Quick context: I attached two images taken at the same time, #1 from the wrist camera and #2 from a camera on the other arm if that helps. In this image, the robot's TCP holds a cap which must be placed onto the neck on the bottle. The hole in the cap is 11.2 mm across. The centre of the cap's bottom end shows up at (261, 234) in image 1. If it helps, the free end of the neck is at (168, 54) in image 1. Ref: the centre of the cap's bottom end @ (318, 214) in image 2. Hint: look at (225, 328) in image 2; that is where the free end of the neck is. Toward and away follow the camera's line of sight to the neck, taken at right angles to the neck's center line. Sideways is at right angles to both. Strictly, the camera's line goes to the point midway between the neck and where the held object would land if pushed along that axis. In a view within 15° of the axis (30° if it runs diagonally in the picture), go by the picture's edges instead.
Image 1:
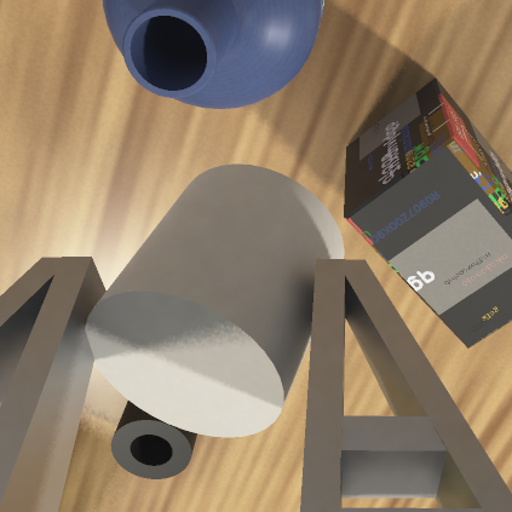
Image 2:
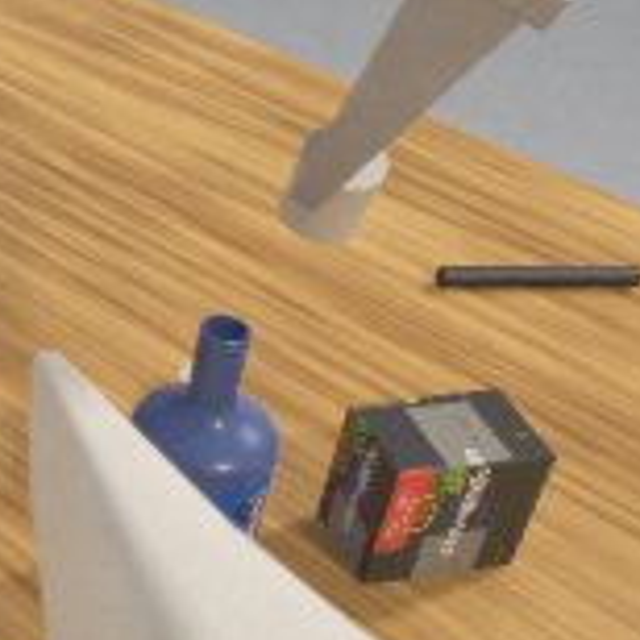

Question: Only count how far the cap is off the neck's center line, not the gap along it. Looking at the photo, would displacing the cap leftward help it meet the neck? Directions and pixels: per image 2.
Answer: Yes
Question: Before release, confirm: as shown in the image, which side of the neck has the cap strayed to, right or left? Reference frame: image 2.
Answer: Right
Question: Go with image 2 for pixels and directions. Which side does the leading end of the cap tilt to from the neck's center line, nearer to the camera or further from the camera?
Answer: further
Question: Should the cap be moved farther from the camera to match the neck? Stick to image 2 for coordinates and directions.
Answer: No
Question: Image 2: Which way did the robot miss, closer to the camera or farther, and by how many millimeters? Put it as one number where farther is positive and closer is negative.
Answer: +10.9 mm
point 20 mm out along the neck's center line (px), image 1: (117, 112)
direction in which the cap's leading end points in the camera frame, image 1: [0.26, -0.59, 0.76]
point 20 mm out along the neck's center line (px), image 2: (243, 245)
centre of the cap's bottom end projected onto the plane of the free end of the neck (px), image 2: (293, 312)
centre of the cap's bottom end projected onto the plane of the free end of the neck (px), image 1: (285, 140)
